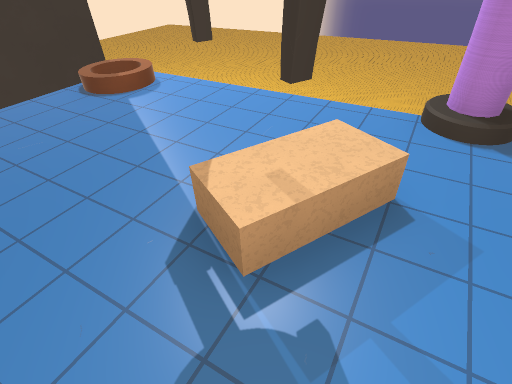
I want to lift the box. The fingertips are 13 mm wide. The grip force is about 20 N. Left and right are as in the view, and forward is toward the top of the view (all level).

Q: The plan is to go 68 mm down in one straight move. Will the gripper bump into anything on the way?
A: Yes.
